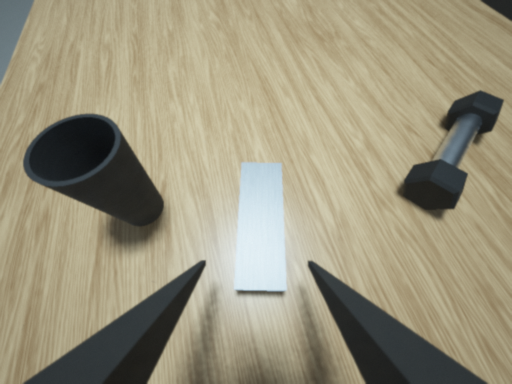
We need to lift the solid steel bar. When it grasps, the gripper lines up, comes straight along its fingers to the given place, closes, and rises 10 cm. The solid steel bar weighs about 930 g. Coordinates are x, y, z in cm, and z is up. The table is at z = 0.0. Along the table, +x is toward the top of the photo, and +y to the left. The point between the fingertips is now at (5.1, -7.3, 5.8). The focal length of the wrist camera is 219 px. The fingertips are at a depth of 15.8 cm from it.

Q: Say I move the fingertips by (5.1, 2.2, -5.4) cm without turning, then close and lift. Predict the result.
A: A finger hits the solid steel bar on the way in.

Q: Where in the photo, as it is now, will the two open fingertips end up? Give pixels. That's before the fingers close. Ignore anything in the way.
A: (201, 221) and (270, 221)

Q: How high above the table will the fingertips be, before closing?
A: 0.3 cm
